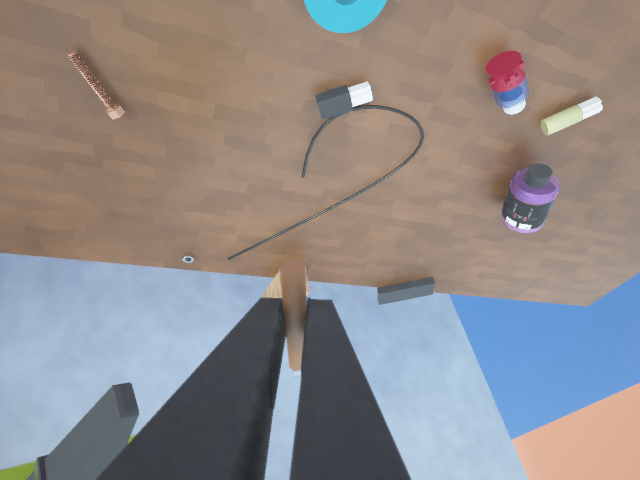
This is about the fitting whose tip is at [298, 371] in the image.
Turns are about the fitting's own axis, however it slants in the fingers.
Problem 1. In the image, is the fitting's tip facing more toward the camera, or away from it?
away
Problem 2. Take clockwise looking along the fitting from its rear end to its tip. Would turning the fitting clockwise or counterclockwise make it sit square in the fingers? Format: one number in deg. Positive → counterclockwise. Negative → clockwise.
-10
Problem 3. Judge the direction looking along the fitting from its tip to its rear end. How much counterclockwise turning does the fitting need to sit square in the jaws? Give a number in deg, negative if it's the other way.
10
